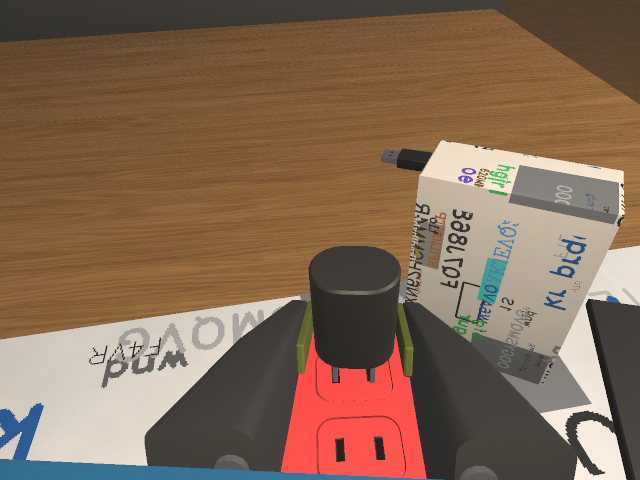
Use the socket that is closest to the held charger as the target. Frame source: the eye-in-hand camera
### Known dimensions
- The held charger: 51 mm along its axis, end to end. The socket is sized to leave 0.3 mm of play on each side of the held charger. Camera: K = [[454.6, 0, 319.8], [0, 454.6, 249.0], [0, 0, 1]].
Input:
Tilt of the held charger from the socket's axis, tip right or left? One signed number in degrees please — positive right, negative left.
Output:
0
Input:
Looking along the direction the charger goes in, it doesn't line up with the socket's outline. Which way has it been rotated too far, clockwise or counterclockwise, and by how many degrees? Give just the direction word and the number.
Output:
clockwise 5
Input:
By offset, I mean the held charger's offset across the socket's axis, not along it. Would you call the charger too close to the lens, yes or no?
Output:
Yes
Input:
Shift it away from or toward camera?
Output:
Away
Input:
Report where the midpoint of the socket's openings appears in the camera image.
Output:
(352, 373)
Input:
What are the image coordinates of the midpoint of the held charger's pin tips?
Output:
(354, 375)
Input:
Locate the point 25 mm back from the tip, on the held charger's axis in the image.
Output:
(354, 329)
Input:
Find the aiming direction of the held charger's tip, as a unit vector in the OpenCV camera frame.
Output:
[0.05, 0.76, 0.64]
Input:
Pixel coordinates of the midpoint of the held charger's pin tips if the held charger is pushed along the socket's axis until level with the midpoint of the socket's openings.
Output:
(353, 386)
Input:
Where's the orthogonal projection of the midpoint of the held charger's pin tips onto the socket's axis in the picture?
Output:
(352, 362)
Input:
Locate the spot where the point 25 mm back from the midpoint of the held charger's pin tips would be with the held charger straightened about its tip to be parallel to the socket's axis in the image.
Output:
(354, 329)
